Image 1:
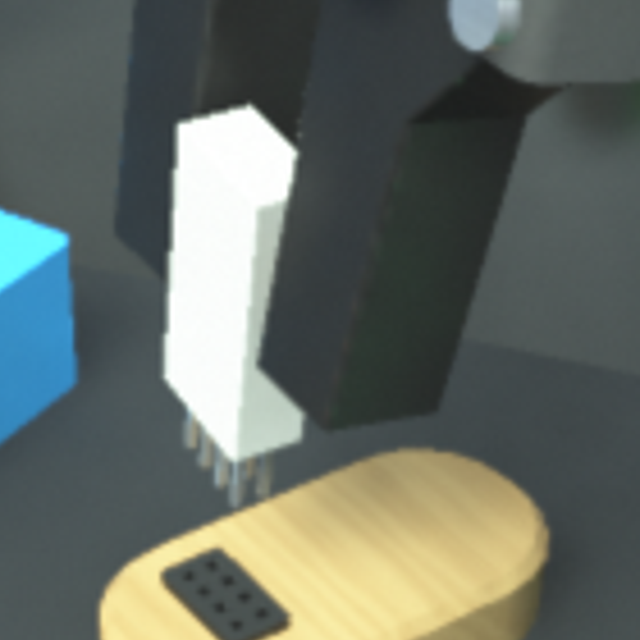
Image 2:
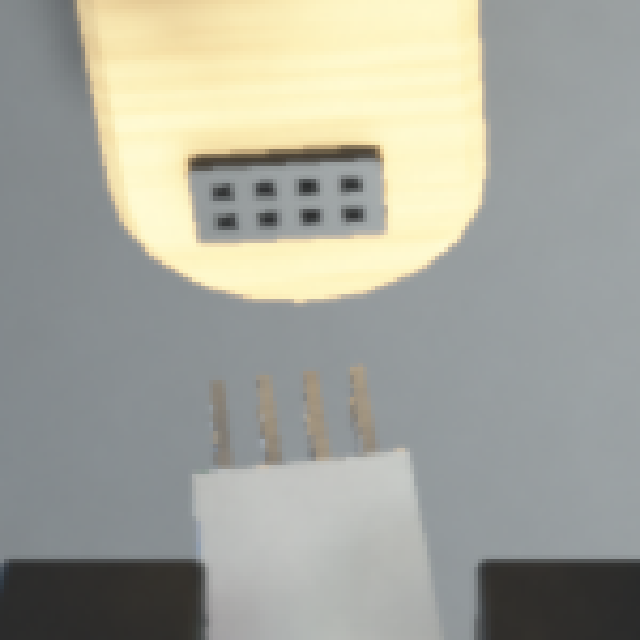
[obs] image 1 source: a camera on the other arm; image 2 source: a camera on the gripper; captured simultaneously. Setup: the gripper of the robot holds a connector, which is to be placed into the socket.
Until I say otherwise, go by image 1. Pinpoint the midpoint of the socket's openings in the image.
(225, 593)
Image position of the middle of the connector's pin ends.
(226, 469)
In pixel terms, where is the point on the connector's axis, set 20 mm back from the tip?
(243, 279)
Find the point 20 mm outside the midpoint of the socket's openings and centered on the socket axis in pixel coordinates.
(224, 409)
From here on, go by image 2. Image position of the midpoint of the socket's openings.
(288, 203)
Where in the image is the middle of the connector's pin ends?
(287, 393)
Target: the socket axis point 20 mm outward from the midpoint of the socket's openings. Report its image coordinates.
(285, 492)
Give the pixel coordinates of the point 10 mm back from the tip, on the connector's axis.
(308, 552)
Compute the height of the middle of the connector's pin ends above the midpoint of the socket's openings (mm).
13.8
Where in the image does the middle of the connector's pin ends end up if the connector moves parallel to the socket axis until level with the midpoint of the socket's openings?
(288, 202)
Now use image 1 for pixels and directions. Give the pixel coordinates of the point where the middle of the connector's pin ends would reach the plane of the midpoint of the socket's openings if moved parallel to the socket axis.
(226, 593)
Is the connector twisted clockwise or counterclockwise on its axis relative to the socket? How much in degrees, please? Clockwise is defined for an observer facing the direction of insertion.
4.1° clockwise
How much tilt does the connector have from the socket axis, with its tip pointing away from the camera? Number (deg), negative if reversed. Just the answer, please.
+5.5
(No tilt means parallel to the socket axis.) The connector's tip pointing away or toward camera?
away
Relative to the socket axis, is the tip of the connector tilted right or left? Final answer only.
left
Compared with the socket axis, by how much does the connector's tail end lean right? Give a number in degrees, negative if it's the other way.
+3.8
